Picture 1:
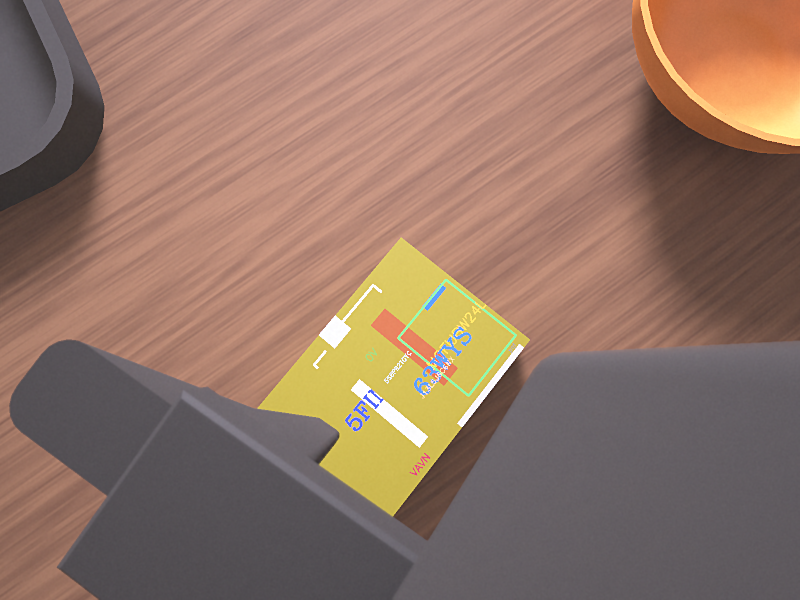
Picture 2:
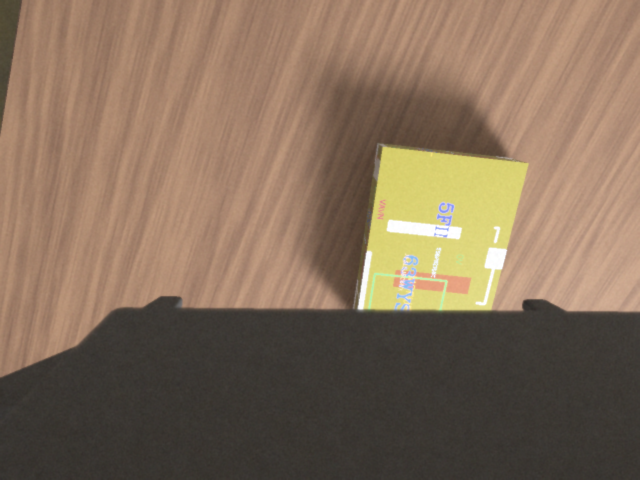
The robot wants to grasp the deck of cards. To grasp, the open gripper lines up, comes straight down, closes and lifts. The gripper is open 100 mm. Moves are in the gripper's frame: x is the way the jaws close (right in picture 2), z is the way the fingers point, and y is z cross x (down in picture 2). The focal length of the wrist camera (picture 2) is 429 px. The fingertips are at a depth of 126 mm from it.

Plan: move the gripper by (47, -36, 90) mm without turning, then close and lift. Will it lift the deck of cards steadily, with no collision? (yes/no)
no

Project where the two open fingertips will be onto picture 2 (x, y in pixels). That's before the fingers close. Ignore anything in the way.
(334, 148) and (547, 150)

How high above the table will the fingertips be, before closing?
13 mm

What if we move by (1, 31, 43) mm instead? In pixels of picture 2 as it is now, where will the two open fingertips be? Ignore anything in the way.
(223, 323) and (466, 325)

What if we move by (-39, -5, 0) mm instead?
(46, 284) and (390, 287)

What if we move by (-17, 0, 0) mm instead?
(124, 300) and (464, 303)

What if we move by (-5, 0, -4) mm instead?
(160, 308) and (511, 311)

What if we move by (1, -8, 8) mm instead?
(191, 266) and (517, 268)

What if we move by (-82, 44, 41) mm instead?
(24, 353) and (264, 355)

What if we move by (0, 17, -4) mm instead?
(183, 358) and (518, 360)
